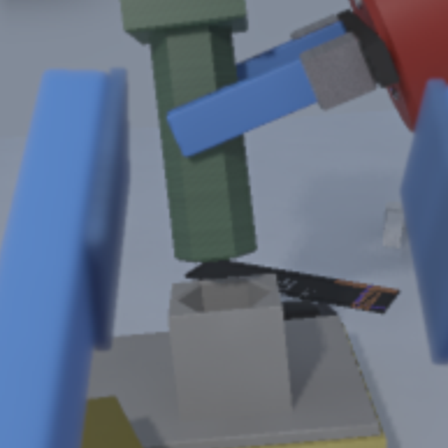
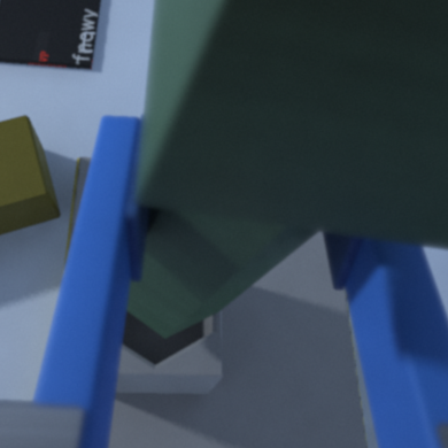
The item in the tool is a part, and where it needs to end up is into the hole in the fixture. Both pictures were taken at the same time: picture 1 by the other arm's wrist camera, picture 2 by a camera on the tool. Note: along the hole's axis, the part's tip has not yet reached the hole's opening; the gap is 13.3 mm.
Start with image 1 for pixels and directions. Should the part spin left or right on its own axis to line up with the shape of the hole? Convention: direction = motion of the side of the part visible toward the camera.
Right
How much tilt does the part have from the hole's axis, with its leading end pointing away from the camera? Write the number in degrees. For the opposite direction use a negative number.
-11
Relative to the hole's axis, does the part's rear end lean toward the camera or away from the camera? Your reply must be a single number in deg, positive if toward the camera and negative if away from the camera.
-11
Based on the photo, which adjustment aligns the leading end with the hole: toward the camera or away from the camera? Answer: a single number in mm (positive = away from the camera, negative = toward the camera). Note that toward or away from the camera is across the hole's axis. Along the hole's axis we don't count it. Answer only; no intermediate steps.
-2.1
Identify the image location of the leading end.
(216, 256)
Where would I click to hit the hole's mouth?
(224, 293)
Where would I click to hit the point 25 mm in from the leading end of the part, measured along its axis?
(208, 186)
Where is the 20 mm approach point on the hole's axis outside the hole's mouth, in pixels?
(218, 239)
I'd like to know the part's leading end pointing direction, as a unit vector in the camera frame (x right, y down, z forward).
[0.12, 0.99, 0.00]
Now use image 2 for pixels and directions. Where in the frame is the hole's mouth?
(157, 297)
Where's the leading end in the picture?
(167, 277)
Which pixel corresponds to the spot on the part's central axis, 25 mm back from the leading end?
(195, 240)
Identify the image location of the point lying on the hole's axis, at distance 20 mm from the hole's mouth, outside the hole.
(159, 274)
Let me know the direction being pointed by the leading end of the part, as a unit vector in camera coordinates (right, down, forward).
[-0.25, 0.48, 0.84]
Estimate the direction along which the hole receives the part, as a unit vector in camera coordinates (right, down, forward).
[-0.06, 0.49, 0.87]
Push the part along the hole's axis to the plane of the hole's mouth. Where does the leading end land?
(165, 292)
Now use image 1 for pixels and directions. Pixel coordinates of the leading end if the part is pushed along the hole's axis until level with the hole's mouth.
(220, 292)
